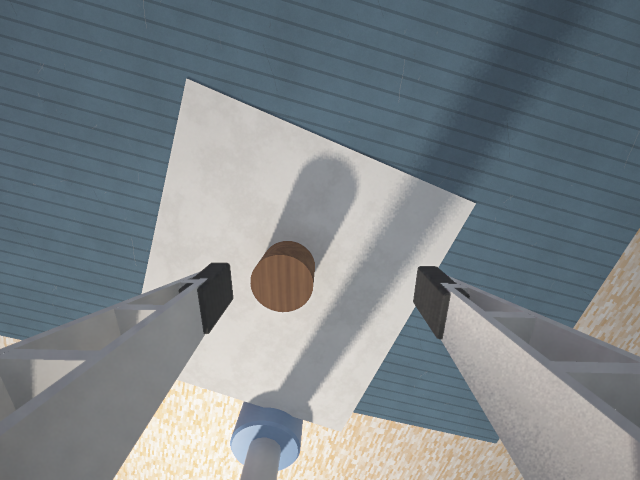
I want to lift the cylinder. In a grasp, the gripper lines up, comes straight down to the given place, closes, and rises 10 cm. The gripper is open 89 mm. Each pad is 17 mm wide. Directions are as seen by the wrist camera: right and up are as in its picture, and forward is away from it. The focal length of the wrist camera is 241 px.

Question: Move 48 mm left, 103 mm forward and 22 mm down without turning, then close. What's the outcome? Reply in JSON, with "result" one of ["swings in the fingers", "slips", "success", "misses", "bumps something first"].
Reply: {"result": "success"}
